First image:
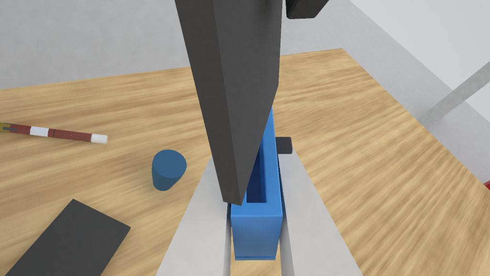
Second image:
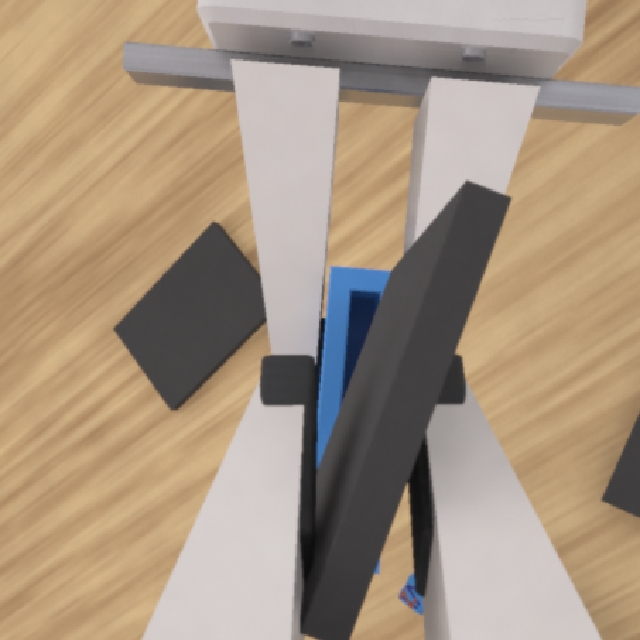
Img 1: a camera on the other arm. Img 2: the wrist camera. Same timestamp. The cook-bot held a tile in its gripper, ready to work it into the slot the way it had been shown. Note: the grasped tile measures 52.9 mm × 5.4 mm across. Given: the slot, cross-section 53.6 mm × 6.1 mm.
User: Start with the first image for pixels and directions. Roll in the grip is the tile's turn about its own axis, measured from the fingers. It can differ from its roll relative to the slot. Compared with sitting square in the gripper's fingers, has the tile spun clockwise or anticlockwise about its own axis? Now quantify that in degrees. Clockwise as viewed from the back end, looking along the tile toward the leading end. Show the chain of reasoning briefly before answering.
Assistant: Across its leading end, its midline runs from (247, 133) to (262, 136)
Square in the fingers, that would run from (247, 135) to (263, 133)
So it's rolled about 21° clockwise
Answer: 21 deg clockwise

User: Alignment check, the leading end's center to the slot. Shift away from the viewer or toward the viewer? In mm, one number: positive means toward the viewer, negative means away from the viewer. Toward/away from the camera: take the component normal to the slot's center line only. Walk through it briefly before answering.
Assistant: Leading end at (255, 134), slot at (254, 138)
Gap along the axis ≈ 7.2 mm
Pushed straight in, it lands at (254, 148)
Its miss has a component of 10.3 px toward the viewer
Scale that way ≈ 2.05 px/mm
Offset = 10.3 / 2.05 = 5.0 mm
Answer: -5.0

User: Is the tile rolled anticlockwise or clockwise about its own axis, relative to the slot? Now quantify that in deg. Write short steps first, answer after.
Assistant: Across its leading end, its midline runs from (247, 133) to (262, 136)
Matched to the slot, that would run from (247, 134) to (263, 134)
So it's rolled about 16° clockwise
Answer: 16 deg clockwise

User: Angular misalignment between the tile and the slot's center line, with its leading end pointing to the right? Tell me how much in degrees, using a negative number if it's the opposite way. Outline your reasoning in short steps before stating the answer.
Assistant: Leading end at (255, 134)
30 mm back along its center line: (252, 61)
If it were straight, that would be at (256, 56)
The difference has a component of 4.3 px to the left
At about 3.81 px/mm, that's 4.3 / 3.81 = 1.1 mm
Its back end leans asin(1.1 / 30) = 2° that way, so its leading end points to the right
Answer: 2

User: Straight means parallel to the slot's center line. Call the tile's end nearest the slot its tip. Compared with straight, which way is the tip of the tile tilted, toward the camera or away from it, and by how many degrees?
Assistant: Away from the camera, 4°
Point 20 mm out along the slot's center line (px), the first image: (255, 95)
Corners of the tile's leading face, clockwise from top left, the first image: (265, 83), (278, 85), (241, 206), (223, 202)
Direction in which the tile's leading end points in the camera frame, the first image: [0.05, 0.63, 0.78]
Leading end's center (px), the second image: (357, 400)
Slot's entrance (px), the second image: (354, 421)
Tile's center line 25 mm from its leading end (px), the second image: (368, 402)
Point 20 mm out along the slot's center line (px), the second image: (357, 433)
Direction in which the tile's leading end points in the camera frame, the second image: [-0.05, 0.02, 1.00]
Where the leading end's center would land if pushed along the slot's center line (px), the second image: (356, 397)
